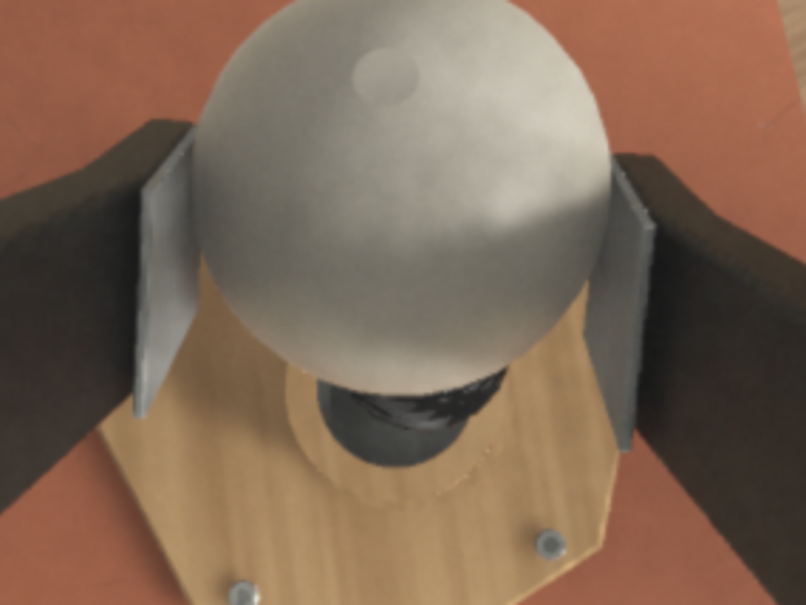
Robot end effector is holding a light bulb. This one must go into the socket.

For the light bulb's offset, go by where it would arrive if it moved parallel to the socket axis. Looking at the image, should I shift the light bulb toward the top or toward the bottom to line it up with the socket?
Shift it toward the bottom of the image.
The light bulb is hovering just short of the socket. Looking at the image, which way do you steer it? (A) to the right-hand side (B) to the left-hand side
B
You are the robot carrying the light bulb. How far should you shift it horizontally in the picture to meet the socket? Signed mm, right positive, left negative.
-6.1 mm
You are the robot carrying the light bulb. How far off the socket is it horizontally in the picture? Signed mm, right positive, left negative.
+6.1 mm
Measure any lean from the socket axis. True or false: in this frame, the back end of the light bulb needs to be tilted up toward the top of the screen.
False
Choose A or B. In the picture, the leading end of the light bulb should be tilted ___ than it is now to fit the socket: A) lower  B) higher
B
